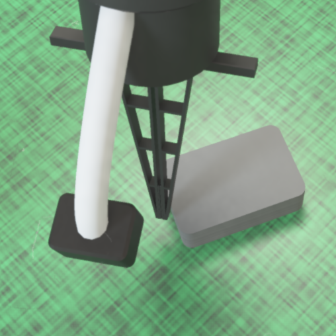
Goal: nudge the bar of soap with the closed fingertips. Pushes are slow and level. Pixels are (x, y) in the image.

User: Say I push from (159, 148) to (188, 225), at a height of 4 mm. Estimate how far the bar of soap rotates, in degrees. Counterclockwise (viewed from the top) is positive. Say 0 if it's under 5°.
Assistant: 39

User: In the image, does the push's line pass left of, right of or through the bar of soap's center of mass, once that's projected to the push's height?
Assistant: Left of it

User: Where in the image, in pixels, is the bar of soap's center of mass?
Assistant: (231, 185)
